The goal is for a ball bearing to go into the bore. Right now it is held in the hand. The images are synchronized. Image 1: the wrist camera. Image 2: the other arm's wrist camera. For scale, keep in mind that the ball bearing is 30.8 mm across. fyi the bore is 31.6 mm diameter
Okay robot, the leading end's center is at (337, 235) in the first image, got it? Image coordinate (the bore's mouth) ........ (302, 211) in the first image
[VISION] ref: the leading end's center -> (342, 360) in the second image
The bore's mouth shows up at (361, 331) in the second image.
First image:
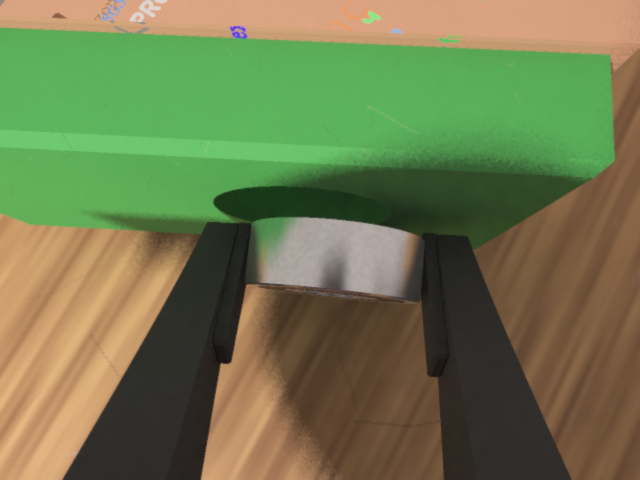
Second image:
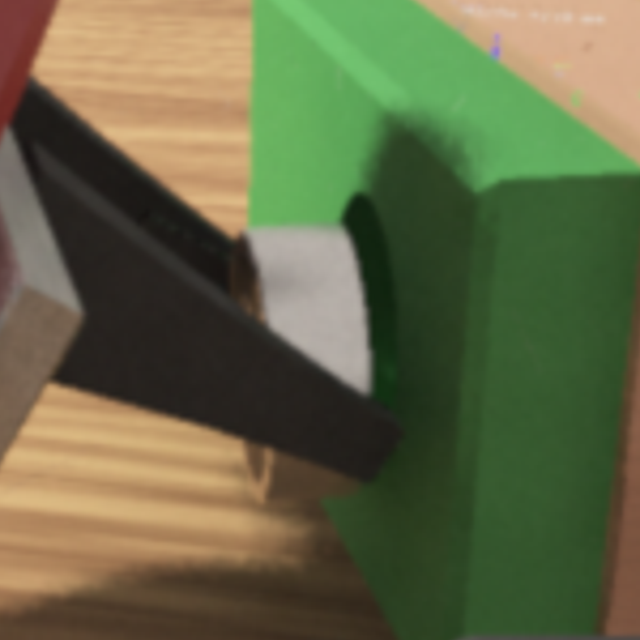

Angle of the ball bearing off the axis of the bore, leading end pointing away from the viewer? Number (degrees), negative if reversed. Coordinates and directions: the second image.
-3.3
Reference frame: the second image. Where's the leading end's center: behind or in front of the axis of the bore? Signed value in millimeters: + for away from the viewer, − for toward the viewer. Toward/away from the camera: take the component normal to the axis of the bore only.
-5.9
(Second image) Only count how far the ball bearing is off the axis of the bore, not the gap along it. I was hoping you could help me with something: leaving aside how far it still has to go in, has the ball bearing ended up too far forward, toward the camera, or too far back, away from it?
forward
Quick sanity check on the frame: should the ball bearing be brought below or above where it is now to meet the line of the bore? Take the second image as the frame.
Above
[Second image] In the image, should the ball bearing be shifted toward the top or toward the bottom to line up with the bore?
Toward the top
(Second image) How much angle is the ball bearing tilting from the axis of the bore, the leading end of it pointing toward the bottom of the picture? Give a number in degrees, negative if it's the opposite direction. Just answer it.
-1.3
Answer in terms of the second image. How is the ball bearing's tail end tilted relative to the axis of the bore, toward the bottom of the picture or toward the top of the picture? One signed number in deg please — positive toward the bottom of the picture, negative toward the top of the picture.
1.3
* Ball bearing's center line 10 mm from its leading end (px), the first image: (331, 291)
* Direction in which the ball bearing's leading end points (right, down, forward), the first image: [0.11, -0.98, 0.14]
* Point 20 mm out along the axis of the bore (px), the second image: (191, 341)
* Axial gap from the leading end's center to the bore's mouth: 3.8 mm
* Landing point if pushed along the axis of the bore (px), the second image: (375, 358)
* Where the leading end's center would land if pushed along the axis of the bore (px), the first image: (338, 214)
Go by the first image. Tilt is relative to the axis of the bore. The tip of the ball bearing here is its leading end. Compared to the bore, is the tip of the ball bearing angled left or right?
Right.
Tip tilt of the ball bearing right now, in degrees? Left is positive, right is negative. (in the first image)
-2.6°
